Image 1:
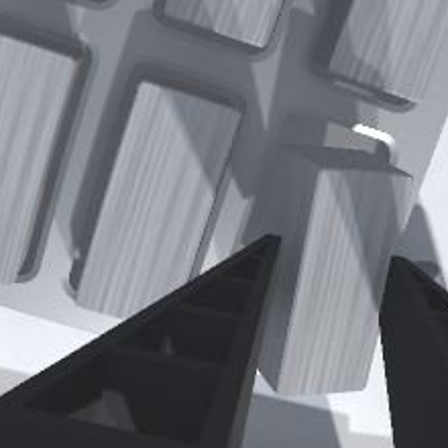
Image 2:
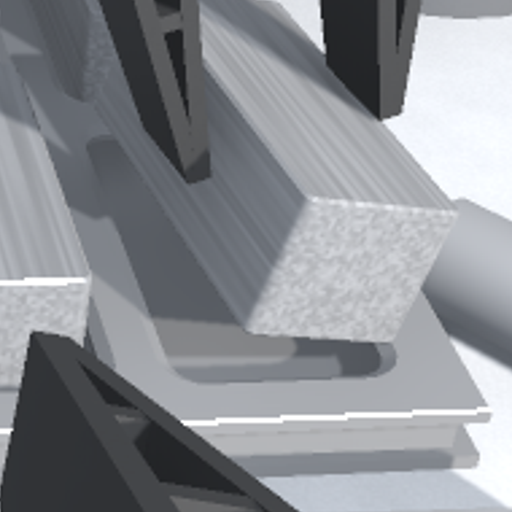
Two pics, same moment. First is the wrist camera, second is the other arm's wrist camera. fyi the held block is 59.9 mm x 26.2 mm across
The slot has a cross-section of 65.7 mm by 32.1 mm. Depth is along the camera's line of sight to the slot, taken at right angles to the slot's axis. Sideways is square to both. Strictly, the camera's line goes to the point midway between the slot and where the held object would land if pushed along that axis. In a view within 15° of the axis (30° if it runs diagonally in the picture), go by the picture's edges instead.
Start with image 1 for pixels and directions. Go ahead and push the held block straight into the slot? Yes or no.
No. Tilt the held block's rear end 10° left and 11° to the near side, pivoting on its leading end. Roll it 10° clockwise, as seen from its rear end. Then slide it straight in.

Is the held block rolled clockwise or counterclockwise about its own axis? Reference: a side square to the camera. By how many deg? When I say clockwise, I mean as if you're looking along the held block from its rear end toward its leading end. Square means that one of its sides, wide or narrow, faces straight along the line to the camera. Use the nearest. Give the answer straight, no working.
35° counterclockwise
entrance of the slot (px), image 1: (302, 239)
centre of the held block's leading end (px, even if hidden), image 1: (304, 253)
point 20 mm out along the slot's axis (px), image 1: (317, 263)
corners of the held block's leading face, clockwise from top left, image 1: (280, 143), (366, 151), (325, 348), (244, 351)
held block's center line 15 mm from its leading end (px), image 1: (328, 275)
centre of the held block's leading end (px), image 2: (233, 218)
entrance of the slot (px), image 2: (224, 238)
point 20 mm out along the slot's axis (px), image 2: (242, 132)
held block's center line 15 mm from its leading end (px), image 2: (270, 138)
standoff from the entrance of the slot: 6 mm
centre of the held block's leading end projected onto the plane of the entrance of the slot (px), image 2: (228, 247)
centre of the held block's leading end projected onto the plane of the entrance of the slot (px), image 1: (300, 247)
